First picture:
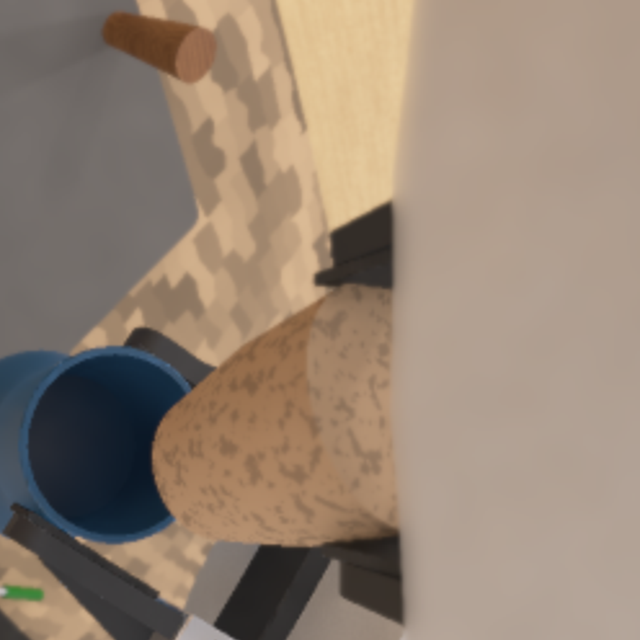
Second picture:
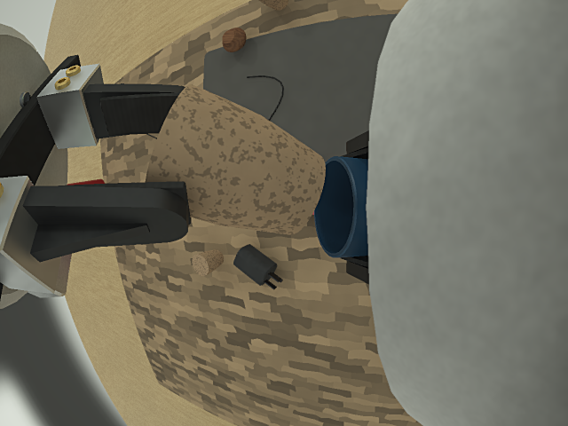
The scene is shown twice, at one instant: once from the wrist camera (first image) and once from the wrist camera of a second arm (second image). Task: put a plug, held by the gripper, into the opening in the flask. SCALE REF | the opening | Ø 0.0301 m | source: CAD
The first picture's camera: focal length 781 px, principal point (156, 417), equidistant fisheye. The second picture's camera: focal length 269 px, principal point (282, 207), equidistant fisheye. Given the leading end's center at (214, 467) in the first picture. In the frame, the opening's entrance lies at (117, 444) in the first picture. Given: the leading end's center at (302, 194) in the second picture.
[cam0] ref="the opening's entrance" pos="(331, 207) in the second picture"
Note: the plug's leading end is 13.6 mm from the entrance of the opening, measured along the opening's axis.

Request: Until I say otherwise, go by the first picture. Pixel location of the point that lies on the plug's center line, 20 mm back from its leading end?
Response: (304, 436)
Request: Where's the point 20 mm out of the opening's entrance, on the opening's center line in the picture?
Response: (158, 443)
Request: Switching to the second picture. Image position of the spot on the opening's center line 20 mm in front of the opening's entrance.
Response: (270, 206)
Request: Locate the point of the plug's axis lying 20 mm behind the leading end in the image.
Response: (232, 167)
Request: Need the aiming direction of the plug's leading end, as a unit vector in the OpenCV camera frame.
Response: [0.90, 0.32, 0.30]
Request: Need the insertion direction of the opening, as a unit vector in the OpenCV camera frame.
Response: [0.97, 0.01, 0.24]
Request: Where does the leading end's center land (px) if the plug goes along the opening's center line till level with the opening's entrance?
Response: (347, 195)
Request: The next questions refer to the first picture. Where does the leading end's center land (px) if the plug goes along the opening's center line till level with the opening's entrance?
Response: (182, 466)
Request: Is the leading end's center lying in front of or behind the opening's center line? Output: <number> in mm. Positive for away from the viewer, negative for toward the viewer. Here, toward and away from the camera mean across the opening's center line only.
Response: 11.5
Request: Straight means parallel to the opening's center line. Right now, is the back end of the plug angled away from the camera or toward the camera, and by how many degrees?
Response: Away from the camera, 14 degrees
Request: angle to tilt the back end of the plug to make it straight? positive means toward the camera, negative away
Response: +14°
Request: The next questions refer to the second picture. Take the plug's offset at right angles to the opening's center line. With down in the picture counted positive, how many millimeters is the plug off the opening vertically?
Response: -3.6 mm
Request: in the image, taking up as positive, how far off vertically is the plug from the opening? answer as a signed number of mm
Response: +3.6 mm
